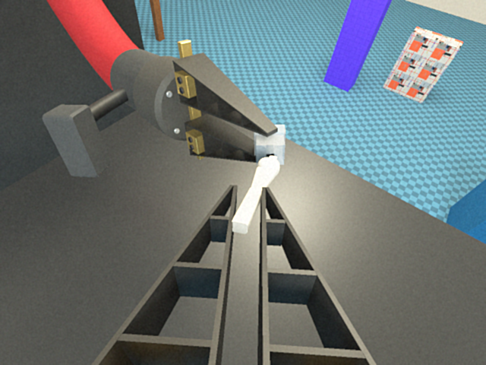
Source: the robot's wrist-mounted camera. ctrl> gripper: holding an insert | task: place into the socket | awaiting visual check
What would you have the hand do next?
Tilt the insert's back end 10.7° to the right and 15.9° away from the viewer, pivoting on its leading end. Roll it 4.0° anticlockwise, as seen from its back end. Shift the insert 2.0 mm to the left. Then slide it straight in.

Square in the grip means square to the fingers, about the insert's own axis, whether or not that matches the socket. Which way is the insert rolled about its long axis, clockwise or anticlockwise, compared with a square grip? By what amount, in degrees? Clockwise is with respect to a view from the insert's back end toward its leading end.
Unclear from this view: probably between 38.0° clockwise and 3.0° anticlockwise. A closer look or another angle would help.

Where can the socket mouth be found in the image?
(270, 155)

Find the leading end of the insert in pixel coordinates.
(273, 157)

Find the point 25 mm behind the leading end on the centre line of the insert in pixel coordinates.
(266, 170)

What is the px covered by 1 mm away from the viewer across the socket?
1.3

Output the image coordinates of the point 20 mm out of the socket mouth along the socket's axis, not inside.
(271, 173)

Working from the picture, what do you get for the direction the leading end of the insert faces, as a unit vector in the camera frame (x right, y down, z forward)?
[0.25, -0.40, 0.88]

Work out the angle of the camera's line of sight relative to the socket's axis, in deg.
33.3

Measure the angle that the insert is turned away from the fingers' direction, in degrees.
19.1

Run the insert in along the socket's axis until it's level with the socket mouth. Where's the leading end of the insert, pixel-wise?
(273, 154)
